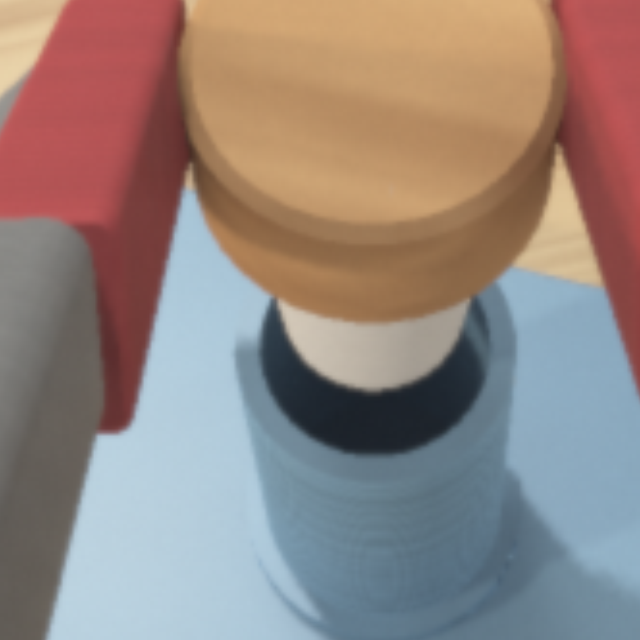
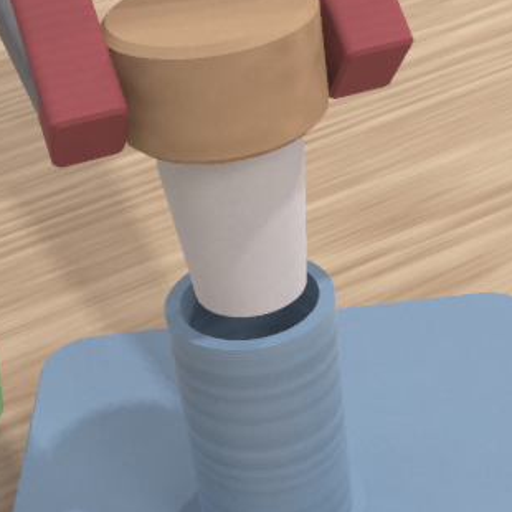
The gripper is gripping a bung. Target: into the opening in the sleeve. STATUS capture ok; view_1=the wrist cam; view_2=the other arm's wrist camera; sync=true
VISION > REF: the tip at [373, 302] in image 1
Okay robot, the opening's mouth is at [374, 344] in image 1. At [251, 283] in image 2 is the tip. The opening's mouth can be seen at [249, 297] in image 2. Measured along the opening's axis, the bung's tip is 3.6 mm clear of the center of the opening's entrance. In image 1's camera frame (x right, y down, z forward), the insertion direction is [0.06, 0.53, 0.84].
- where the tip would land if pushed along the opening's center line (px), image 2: [254, 305]
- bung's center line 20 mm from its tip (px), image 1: [372, 191]
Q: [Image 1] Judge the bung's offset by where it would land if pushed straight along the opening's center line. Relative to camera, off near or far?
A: Far
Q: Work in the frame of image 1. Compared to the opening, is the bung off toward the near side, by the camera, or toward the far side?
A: Toward the far side, 2 mm.
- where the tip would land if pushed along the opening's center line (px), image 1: [374, 320]
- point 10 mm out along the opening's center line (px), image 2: [240, 236]
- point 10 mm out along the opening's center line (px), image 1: [371, 294]
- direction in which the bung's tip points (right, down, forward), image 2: [0.12, 0.84, 0.53]
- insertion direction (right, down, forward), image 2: [0.10, 0.84, 0.53]
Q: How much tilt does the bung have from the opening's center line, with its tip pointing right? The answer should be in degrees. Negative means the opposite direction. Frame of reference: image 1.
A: -1.1
